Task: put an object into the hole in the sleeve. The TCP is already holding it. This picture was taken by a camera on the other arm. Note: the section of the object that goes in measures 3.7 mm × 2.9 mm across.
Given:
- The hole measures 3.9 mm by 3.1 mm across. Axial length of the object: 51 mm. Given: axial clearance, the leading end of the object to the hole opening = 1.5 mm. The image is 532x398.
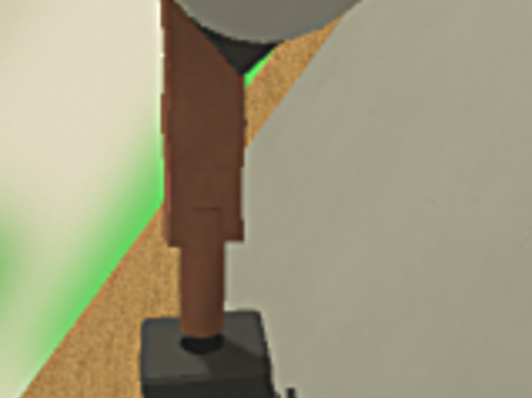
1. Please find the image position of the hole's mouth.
[202, 341]
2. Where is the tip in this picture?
[201, 326]
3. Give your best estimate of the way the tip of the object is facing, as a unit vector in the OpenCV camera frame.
[0.01, 0.94, 0.35]
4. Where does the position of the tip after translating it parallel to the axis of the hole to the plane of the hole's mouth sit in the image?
[202, 341]
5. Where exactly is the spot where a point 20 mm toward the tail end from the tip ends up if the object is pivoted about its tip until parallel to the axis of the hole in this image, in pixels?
[182, 89]
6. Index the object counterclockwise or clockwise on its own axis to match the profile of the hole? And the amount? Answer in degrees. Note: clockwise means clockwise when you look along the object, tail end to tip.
Unclear from this view: somewhere between 15° clockwise and 19° counterclockwise. A closer look or another angle would help.
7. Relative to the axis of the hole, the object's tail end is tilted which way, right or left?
Right
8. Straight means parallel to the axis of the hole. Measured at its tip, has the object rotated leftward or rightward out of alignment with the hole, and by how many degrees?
Leftward, 4°
